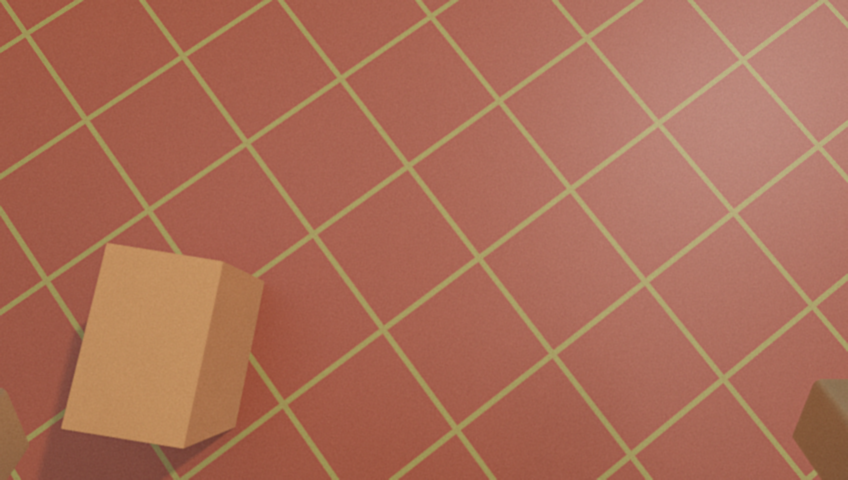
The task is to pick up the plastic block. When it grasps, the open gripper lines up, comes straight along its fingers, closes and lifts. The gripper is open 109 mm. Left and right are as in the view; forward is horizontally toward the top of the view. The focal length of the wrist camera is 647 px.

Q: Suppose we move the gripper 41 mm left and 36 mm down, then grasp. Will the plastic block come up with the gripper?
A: Yes.

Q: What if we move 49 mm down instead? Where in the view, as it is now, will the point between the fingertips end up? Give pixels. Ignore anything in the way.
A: (414, 393)
